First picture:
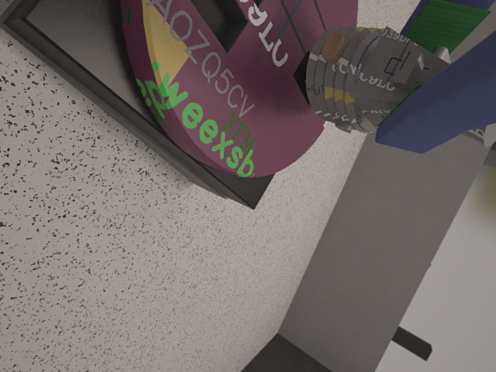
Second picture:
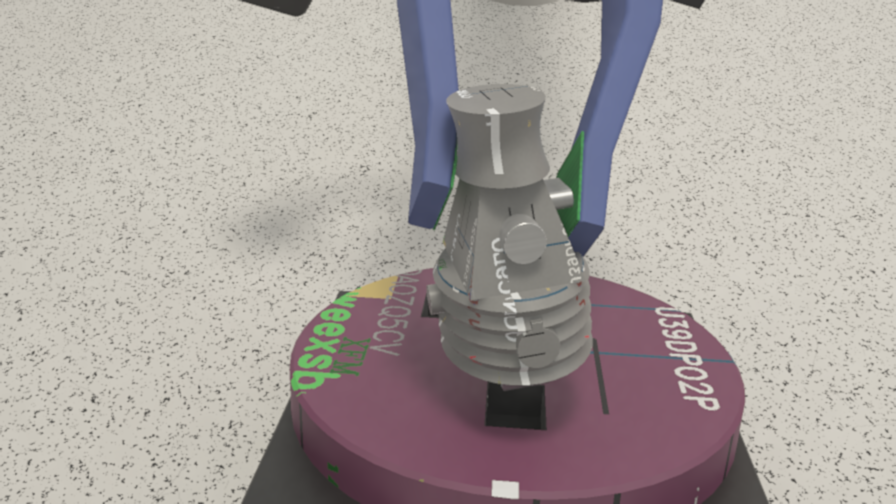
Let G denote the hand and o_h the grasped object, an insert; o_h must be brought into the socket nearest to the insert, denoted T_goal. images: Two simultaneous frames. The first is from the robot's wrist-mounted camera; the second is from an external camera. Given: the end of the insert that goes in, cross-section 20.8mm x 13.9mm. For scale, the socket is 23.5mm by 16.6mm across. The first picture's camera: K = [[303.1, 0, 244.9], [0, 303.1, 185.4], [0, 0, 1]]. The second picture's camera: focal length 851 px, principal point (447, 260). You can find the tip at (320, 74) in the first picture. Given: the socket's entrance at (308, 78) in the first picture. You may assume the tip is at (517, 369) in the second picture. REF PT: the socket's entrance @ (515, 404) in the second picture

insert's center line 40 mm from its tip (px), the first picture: (393, 89)
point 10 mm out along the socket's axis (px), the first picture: (324, 79)
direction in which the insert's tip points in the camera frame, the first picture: [-0.63, -0.40, 0.66]
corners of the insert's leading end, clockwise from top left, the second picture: (488, 358), (530, 350), (549, 382), (503, 391)
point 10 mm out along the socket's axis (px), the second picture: (517, 374)
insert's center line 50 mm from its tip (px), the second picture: (504, 208)
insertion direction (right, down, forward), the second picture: [-0.03, 0.92, 0.40]
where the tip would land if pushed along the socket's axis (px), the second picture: (515, 397)
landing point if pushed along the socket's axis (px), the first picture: (306, 73)
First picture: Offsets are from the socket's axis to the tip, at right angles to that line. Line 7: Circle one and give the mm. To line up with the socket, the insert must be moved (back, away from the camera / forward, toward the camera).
Back, away from the camera, 3.1 mm
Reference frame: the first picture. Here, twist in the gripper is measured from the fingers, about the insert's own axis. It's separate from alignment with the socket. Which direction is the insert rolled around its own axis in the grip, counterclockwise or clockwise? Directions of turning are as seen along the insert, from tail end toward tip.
counterclockwise
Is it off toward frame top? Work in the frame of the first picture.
Yes
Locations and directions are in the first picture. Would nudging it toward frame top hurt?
Yes
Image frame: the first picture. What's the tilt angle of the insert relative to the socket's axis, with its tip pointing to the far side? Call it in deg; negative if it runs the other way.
5
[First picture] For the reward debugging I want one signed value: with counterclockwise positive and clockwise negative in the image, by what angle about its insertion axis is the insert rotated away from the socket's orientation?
15°
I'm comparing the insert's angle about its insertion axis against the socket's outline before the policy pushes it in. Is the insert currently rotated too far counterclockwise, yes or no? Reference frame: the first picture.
Yes.
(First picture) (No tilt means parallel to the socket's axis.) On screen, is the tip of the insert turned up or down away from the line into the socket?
up
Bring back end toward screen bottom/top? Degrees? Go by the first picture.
Toward screen top, 6°
